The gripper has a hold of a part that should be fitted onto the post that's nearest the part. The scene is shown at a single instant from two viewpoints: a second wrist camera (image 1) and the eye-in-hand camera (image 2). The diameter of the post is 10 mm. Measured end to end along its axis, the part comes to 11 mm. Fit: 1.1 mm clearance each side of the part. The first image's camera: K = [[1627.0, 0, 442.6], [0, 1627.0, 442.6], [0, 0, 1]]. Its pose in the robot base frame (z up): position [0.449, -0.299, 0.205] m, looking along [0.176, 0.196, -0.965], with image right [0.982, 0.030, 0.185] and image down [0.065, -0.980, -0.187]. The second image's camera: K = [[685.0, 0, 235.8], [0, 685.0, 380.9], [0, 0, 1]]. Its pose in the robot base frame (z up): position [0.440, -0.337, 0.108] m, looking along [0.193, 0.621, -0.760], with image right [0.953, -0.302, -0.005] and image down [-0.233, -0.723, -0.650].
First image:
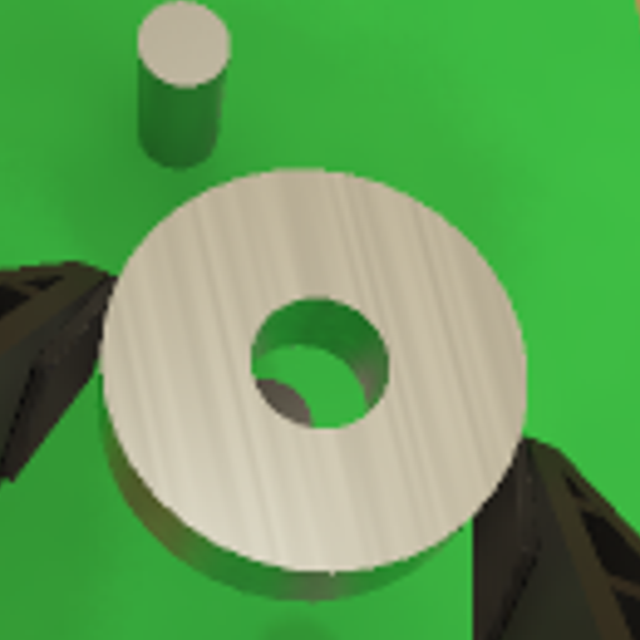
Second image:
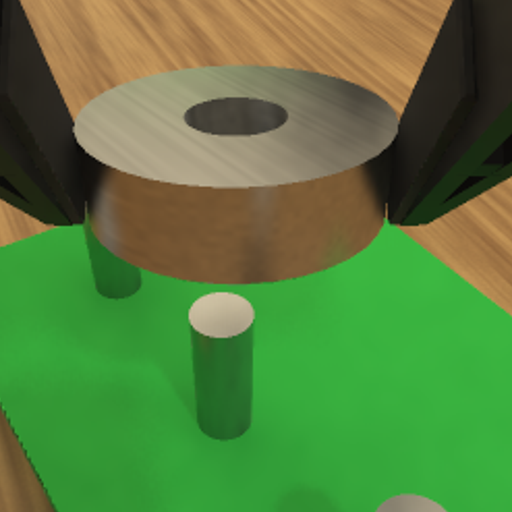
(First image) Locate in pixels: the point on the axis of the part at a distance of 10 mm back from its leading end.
(318, 368)
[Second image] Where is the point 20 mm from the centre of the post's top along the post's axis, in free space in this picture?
(218, 204)
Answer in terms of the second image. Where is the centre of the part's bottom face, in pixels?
(236, 204)
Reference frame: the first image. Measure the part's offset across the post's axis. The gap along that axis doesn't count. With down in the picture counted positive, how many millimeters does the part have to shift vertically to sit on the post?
-2.4 mm
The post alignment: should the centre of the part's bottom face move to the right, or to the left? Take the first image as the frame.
left
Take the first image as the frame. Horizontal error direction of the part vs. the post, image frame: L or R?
R
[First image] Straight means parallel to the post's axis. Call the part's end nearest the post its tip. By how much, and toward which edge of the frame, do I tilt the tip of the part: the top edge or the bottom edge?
8° toward the top edge
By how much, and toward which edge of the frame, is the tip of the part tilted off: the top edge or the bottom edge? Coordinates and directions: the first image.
8° toward the bottom edge
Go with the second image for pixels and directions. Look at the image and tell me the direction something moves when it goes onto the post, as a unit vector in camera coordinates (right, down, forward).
[0.01, 0.65, 0.76]
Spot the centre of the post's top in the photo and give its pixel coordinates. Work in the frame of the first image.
(265, 425)
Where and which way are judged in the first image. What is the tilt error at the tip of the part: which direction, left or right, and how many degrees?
Left, 2°
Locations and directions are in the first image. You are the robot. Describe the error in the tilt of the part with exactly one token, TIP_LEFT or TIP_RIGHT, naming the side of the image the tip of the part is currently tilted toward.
TIP_LEFT
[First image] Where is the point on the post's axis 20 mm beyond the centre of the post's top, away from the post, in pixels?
(282, 383)
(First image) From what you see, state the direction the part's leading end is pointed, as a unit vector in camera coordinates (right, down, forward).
[-0.22, 0.32, 0.92]
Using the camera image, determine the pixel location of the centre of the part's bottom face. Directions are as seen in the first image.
(301, 406)
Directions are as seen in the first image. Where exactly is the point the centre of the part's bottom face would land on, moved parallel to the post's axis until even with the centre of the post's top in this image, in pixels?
(281, 447)
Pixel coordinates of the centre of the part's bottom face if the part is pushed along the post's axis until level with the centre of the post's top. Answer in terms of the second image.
(237, 321)
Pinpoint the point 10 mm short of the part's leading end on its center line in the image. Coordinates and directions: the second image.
(236, 127)
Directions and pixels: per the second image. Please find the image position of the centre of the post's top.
(221, 314)
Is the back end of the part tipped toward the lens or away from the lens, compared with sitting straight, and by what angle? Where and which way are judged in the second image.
Away from the lens, 8°
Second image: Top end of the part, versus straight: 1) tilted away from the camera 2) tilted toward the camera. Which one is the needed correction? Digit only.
2
